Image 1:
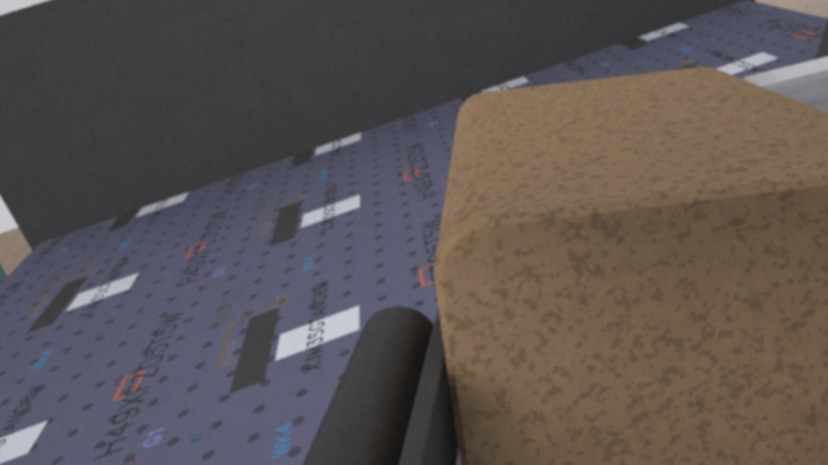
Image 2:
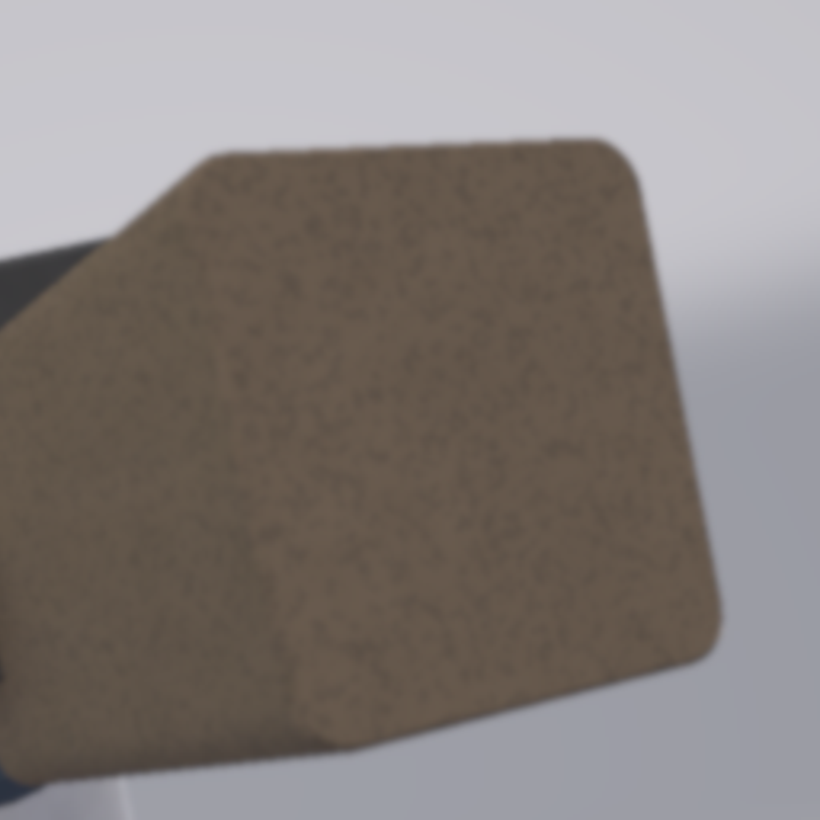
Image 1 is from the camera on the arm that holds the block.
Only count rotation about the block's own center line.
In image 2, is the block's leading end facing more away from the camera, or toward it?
toward
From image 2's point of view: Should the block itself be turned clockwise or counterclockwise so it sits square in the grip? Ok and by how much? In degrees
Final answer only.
counterclockwise, 6°
